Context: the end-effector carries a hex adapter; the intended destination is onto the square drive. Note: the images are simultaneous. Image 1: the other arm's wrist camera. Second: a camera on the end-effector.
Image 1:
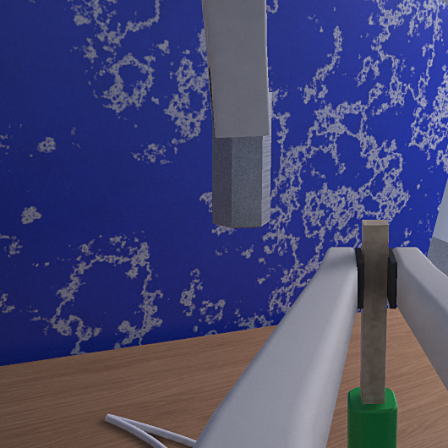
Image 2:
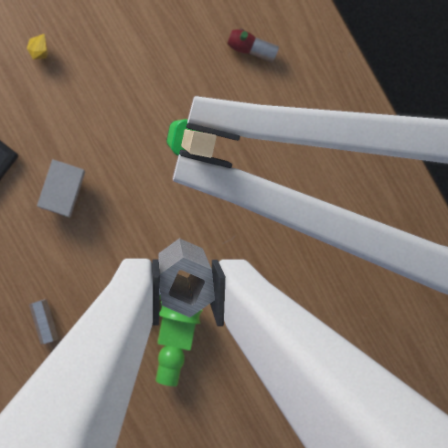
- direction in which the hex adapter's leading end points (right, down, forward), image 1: [-0.04, 0.98, 0.21]

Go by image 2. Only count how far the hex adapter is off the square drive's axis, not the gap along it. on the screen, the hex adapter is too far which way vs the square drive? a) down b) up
a
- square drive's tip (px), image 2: x=202, y=144
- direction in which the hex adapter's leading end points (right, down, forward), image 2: [0.05, -0.15, 0.99]
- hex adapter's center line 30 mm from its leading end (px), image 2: x=186, y=285
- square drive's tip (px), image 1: x=375, y=222
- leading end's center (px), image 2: x=182, y=263
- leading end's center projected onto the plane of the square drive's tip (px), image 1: x=241, y=224

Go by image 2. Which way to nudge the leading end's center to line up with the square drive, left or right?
right

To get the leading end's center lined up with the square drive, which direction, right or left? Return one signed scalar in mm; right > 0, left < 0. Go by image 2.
5
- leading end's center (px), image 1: x=241, y=222
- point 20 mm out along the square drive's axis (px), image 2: x=209, y=147
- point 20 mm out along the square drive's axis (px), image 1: x=376, y=143
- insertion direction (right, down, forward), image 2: [0.04, -0.20, 0.98]

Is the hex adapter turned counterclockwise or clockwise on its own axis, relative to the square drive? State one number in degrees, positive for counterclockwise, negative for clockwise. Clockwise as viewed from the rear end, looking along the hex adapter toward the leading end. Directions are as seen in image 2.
-12.1

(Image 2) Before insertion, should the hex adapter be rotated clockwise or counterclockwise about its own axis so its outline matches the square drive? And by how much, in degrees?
counterclockwise, 12.1°
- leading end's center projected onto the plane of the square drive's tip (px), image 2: x=181, y=262

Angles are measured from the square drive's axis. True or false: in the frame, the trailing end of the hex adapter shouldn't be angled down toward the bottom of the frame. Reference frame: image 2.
False

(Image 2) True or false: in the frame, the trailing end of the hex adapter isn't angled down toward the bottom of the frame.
True
